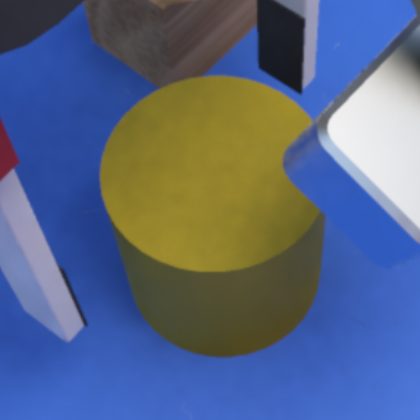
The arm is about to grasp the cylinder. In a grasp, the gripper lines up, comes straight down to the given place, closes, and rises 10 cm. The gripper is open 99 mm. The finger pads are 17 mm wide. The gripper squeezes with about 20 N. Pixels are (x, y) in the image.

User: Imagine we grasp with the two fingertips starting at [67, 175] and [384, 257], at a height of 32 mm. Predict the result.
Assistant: It's held firmly, and lifts cleanly.
